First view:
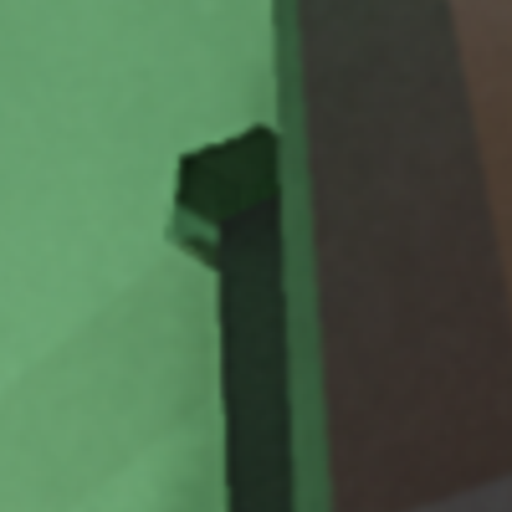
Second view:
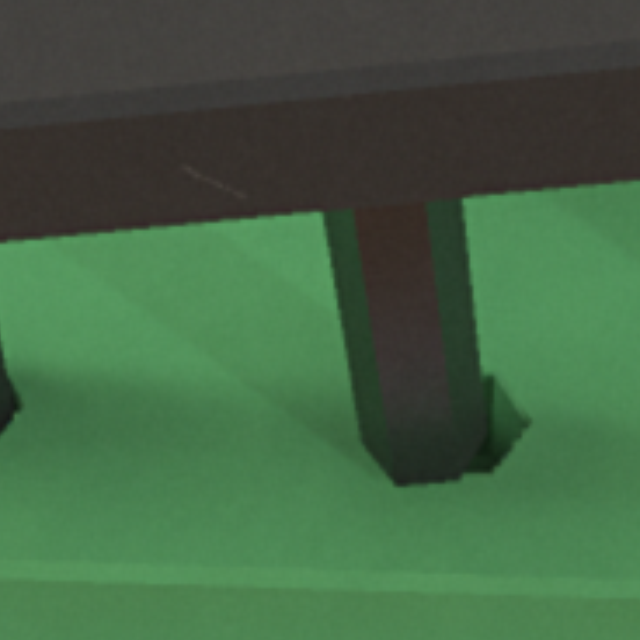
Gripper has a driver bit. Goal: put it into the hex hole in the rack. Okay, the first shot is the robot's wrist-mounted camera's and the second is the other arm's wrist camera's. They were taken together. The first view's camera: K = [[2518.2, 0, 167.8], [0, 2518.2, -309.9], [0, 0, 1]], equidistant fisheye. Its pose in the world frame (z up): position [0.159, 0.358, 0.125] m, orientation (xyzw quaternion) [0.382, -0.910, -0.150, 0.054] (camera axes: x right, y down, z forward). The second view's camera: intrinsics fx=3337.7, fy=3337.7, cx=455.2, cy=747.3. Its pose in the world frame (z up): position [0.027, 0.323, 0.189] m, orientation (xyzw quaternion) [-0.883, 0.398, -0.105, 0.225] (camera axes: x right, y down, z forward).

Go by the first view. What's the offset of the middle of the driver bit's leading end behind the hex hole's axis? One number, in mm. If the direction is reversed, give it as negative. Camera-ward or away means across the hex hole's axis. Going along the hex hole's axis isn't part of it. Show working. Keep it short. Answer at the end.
The first view: tip at x=288, y=248, hex hole at x=251, y=206
The second view: tip at x=425, y=441, hex hole at x=457, y=419
Let g be the gap along the axis, d the offset away from the first view's camera, and s the offset to the right in the first view
s ≈ 1.7 mm
In the first view it looks 2.1 mm out along the axis: 0.5 g + 0.87 d - 0.01 s = 2.1
In the second view it looks -1.4 mm out along the axis: 0.57 g - 0.11 d - 0.82 s = -1.4
Solving: g = 0.4 mm, d = 2.2 mm
Answer: 2.2

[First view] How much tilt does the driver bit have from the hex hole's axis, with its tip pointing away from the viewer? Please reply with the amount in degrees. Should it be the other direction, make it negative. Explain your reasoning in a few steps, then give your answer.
If it were straight, the driver bit would be seen about 31° from end-on
It's seen about 35° from end-on
Its back end leans 35 - 31 = 4° away from the viewer, so its tip points toward the viewer
Answer: -4

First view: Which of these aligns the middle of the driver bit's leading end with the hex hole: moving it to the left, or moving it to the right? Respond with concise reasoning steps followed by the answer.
Tip at x=288, y=248, hex hole at x=251, y=206
Gap along the axis ≈ 0.4 mm
Pushed straight in, it lands at x=287, y=244
Its miss has a component of 35.0 px to the right
Scale that way ≈ 20.95 px/mm
Offset = 35.0 / 20.95 = 1.7 mm
Answer: Left
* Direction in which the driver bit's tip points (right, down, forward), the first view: [0.00, -0.39, 0.92]
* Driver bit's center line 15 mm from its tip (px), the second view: x=405, y=298
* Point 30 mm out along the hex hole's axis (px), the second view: x=461, y=99
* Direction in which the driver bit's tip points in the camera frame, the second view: [0.07, 0.46, 0.88]
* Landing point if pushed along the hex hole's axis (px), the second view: x=425, y=445
